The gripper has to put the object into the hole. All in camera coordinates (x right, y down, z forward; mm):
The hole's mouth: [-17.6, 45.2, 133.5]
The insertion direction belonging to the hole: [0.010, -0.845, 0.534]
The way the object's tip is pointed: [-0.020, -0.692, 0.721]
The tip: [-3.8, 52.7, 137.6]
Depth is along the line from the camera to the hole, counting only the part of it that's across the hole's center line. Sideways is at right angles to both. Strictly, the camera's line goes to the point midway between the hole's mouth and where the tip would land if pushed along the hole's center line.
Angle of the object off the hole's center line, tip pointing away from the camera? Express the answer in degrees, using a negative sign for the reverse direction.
+14

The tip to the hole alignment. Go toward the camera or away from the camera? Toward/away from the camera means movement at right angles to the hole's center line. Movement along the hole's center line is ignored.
toward

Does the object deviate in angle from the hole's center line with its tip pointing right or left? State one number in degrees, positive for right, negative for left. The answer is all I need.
-1

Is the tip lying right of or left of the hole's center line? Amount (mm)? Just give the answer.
right, 14.4 mm
